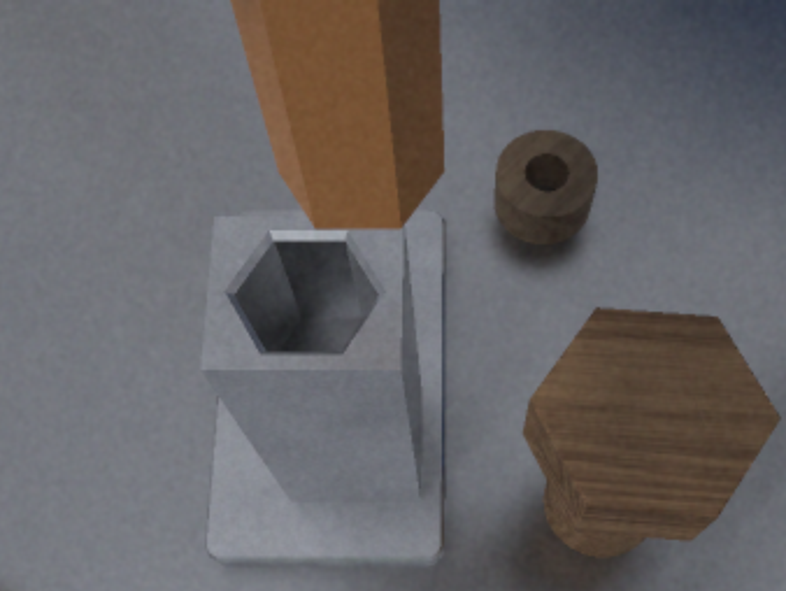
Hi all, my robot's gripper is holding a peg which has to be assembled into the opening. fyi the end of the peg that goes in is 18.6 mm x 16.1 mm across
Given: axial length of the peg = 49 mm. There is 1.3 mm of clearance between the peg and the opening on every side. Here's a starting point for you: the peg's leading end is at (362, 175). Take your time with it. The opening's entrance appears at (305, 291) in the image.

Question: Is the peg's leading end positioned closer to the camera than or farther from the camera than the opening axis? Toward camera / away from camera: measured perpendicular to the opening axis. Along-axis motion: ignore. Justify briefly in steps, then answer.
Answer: Tip at (362, 175), opening at (305, 291)
Gap along the axis ≈ 27.1 mm
Pushed straight in, it lands at (384, 310)
Its miss has a component of 36.7 px closer to the camera
Scale that way ≈ 6.02 px/mm
Offset = 36.7 / 6.02 = 6.1 mm
Final answer: closer
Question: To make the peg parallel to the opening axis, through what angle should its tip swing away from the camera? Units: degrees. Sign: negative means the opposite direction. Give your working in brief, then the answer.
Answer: If it were straight, the peg would be seen about 41° from end-on
It's seen about 47° from end-on
Its top leans 47 - 41 = 6° farther from the camera, so its tip points closer to the camera
Final answer: +6
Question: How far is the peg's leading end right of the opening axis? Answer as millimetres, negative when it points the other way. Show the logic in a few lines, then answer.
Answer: Tip at (362, 175), opening at (305, 291)
Gap along the axis ≈ 27.1 mm
Pushed straight in, it lands at (384, 310)
Its miss has a component of 72.6 px right
Scale that way ≈ 6.79 px/mm
Offset = 72.6 / 6.79 = 10.7 mm
Final answer: +10.7
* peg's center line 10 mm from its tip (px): (349, 94)
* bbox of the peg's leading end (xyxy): [289, 125, 434, 228]
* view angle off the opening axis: 35°
